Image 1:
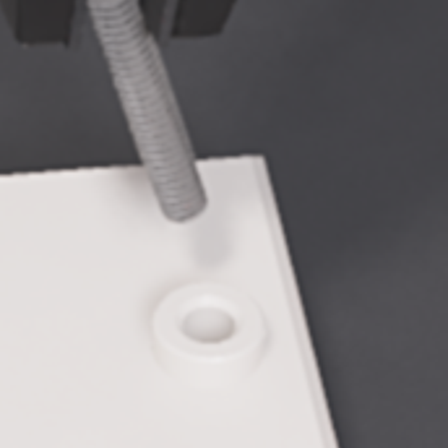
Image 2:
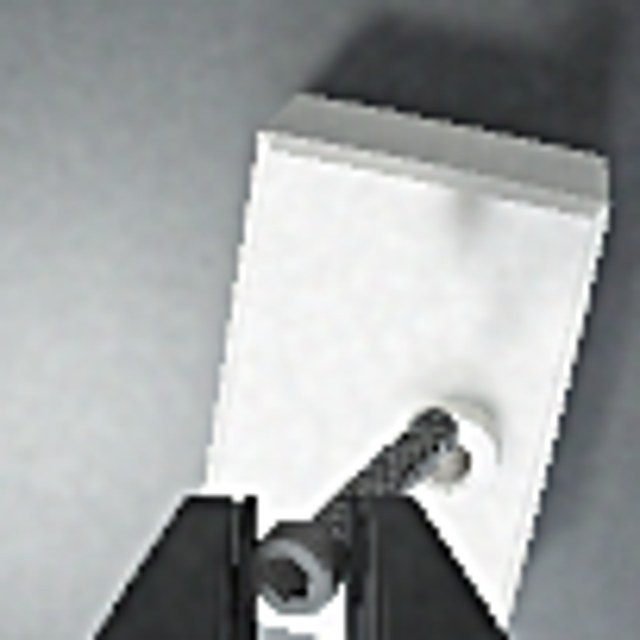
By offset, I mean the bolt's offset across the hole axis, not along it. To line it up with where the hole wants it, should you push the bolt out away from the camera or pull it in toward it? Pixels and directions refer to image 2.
Push out
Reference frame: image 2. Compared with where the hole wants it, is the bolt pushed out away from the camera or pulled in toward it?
Pulled in
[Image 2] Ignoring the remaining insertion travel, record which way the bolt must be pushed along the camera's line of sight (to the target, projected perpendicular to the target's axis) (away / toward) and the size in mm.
Away, 9 mm
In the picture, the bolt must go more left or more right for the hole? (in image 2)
More right
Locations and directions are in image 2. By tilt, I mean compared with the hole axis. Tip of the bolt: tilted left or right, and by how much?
Right by 15°
